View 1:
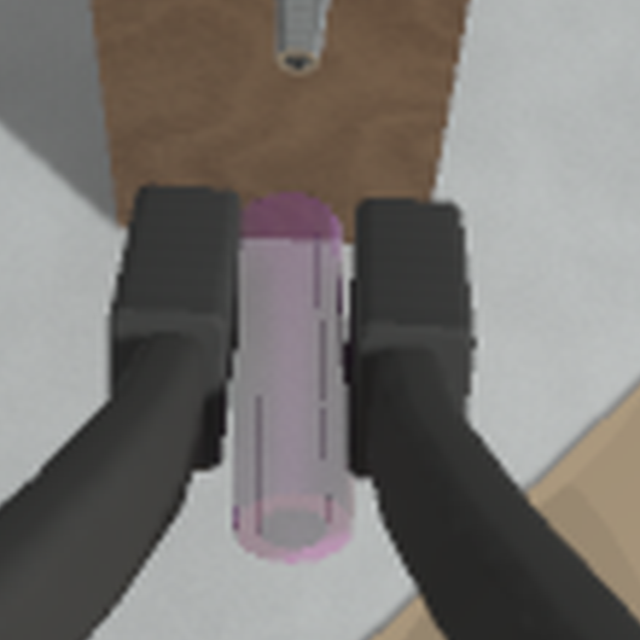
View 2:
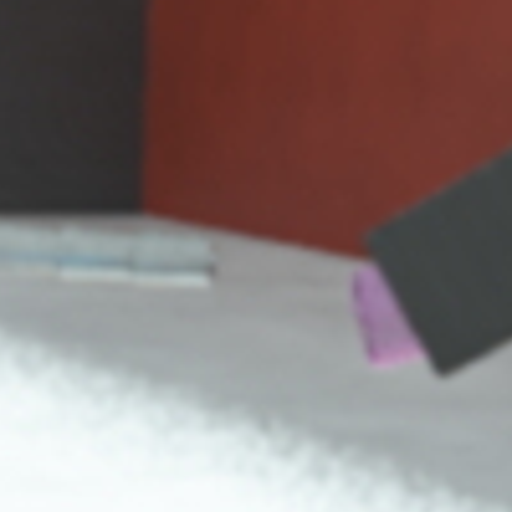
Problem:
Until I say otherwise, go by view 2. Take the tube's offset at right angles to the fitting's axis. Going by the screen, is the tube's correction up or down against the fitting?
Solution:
The correction is up on the screen.
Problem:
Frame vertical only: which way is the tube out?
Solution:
Toward the bottom
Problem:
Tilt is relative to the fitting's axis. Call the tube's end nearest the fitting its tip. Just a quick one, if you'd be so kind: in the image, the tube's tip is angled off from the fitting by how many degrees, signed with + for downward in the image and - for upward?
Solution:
+18°
